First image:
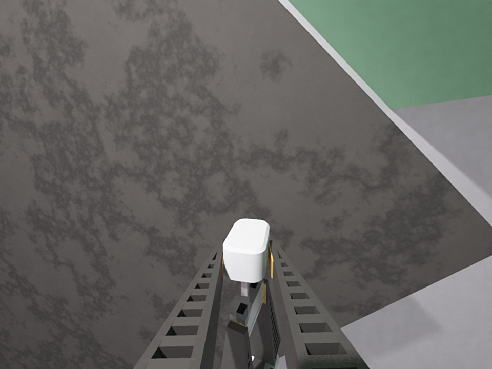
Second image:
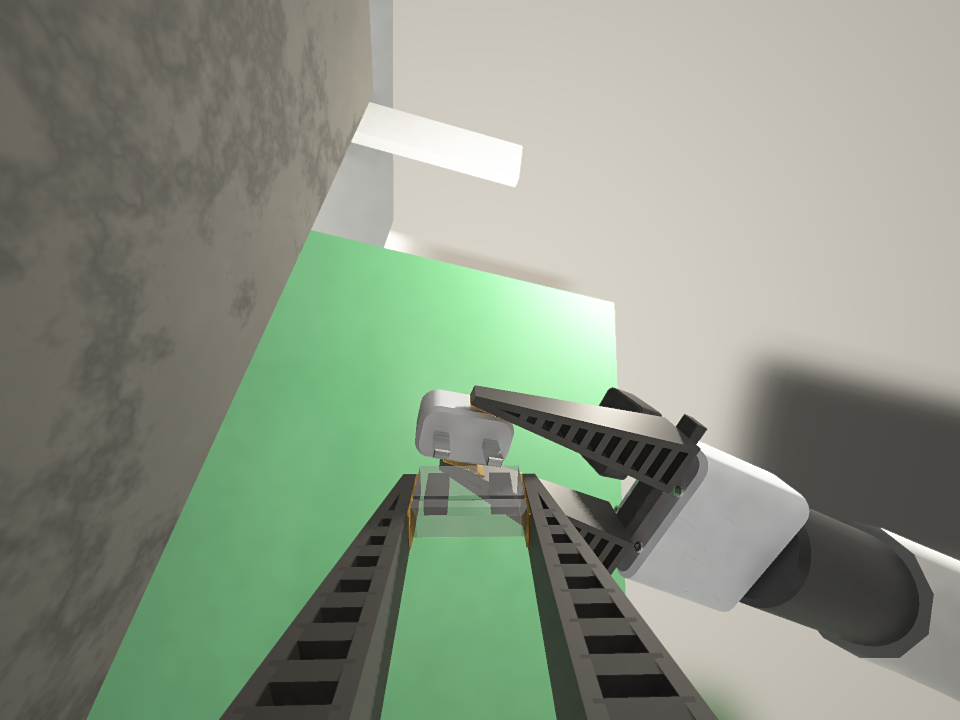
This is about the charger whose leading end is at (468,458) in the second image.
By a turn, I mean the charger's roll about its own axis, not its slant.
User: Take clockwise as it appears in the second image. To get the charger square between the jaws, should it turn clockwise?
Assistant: yes
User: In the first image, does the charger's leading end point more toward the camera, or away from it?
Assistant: away
